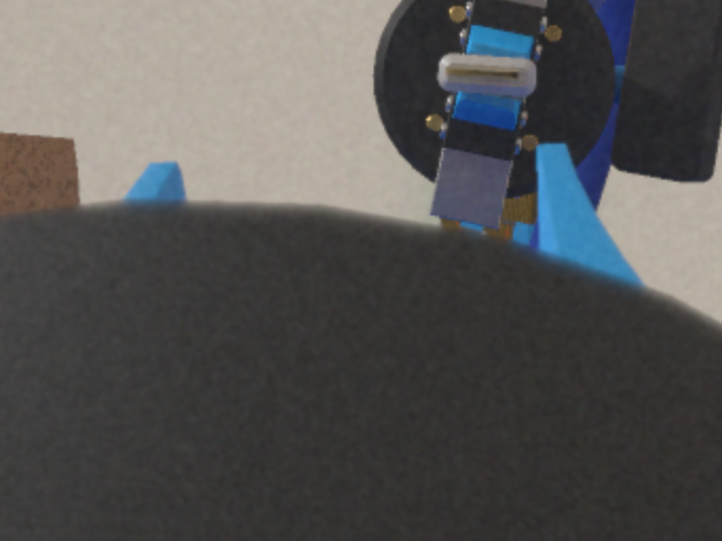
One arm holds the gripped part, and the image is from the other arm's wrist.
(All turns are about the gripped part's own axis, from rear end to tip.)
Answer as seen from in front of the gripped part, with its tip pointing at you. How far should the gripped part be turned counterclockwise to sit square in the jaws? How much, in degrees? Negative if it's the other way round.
-8

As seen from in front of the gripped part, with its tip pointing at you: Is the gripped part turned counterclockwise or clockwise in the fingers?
Counterclockwise

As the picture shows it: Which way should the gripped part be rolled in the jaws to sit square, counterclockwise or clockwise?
Clockwise
